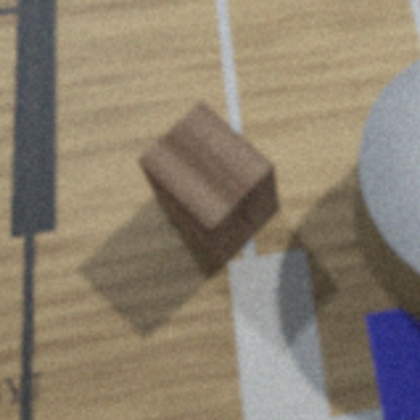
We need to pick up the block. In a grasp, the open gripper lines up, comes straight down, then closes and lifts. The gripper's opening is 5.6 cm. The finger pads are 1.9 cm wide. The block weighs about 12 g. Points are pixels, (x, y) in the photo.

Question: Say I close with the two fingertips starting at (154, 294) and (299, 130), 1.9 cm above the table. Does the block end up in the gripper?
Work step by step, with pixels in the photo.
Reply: Way in: clear.
The fingers overlap it by 1.6 cm from their tips.
Width at the pads: 2.2 cm
Once gripped, the pads press on it head-on.
Weight: about 12 g
Center of mass: (213, 186), 0.8 cm horizontally from the middle of where it's gripped
The pads can hold that.
Answer: Yes.
